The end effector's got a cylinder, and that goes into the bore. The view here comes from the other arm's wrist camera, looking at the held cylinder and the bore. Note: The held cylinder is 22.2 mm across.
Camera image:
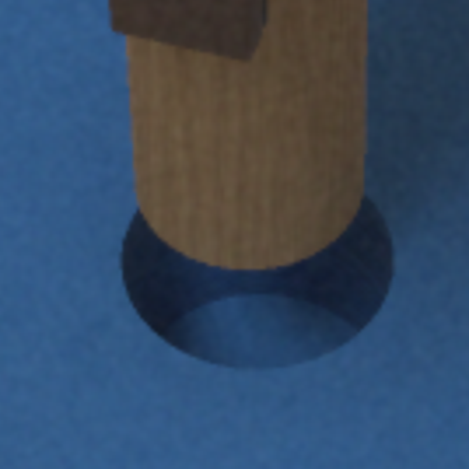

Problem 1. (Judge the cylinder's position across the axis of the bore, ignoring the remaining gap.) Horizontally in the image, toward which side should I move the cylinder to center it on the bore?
The right.
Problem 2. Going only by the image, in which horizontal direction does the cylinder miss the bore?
Leftward
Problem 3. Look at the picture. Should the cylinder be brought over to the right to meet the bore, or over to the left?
right
